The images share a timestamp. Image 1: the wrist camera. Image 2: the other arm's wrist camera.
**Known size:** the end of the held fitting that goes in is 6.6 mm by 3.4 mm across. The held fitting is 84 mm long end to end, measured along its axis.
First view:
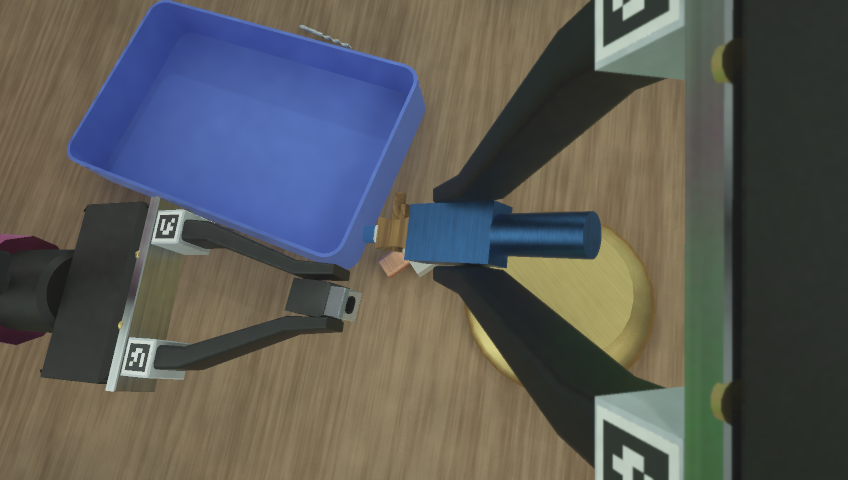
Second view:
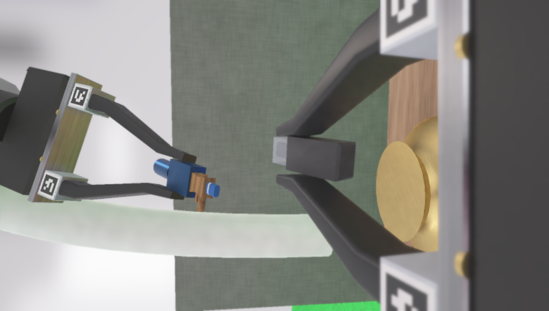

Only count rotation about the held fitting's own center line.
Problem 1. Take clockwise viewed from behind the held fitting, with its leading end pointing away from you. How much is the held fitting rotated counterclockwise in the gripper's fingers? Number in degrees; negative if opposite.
-10

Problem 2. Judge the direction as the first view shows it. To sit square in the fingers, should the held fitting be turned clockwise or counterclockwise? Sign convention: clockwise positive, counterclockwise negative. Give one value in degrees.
-10
